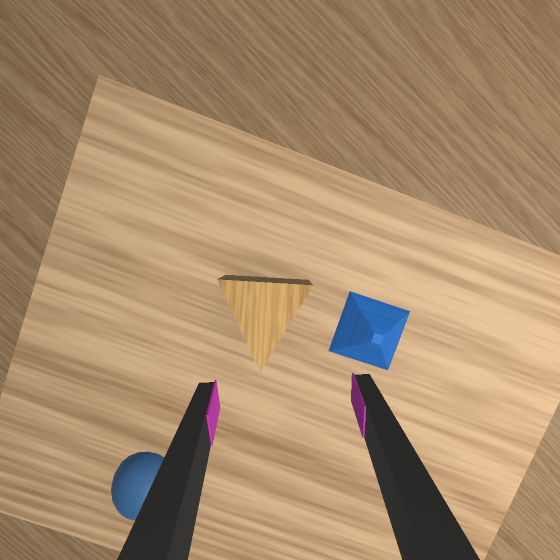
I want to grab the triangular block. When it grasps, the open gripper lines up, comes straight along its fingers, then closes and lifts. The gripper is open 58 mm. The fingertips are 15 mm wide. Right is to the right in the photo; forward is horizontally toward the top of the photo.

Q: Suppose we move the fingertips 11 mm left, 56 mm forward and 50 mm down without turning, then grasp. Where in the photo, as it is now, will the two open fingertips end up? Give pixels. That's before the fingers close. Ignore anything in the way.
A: (213, 260) and (314, 255)

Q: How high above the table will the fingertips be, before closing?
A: 28 mm

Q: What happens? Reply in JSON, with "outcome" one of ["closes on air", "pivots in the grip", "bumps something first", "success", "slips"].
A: {"outcome": "closes on air"}
